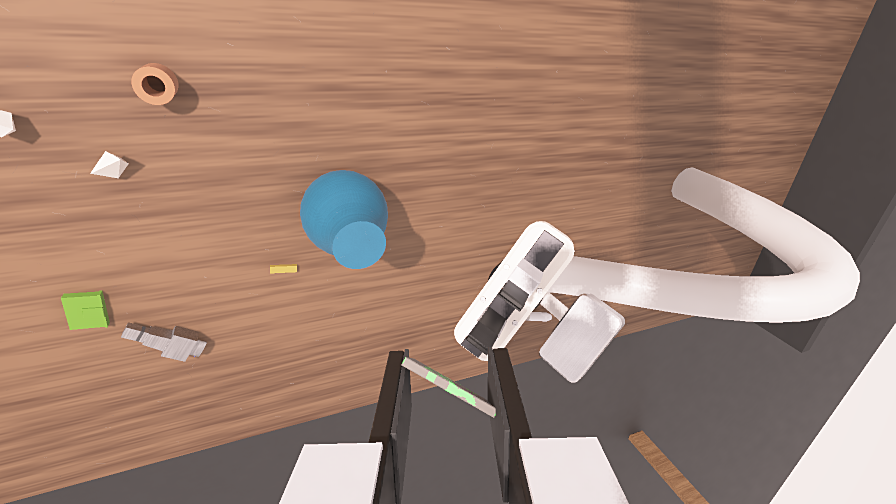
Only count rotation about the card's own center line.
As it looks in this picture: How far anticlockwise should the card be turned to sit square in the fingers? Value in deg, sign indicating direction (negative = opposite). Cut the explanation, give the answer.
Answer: 30
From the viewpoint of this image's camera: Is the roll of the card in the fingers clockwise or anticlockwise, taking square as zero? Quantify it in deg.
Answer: clockwise, 30°
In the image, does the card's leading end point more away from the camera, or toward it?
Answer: away
